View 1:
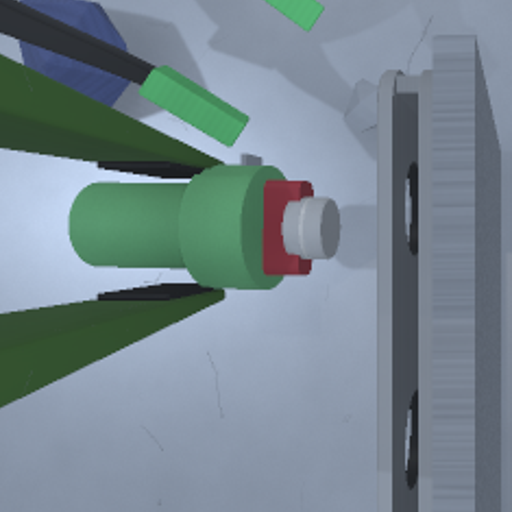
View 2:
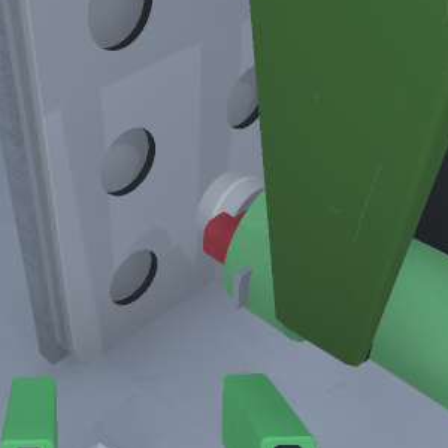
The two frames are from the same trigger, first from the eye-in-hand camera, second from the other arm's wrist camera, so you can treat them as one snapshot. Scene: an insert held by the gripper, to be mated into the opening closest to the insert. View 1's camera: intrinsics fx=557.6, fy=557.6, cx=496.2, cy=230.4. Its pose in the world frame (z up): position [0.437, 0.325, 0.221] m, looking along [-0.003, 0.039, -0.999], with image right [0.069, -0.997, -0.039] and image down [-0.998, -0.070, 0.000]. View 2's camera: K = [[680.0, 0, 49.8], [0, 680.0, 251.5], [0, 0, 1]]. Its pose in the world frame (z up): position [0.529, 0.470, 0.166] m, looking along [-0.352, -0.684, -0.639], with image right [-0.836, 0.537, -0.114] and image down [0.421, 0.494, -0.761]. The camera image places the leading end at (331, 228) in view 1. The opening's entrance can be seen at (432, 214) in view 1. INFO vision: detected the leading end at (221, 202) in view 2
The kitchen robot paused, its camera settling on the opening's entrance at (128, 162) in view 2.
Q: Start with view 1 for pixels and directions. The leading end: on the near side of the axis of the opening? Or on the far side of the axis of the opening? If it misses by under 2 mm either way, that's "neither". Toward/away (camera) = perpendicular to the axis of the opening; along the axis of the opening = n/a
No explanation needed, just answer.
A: neither
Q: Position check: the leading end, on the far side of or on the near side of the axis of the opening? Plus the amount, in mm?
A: far side, 0.2 mm
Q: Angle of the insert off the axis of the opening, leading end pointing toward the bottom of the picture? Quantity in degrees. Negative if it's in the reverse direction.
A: 1
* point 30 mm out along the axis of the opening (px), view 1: (324, 214)
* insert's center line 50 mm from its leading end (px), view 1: (155, 225)
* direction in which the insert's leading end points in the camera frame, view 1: [1.00, 0.02, -0.04]
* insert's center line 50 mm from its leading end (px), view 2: (421, 316)
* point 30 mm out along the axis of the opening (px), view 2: (215, 211)
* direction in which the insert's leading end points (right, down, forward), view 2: [-0.58, -0.47, 0.66]
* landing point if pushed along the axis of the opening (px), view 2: (139, 157)
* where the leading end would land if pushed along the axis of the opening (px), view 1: (432, 228)
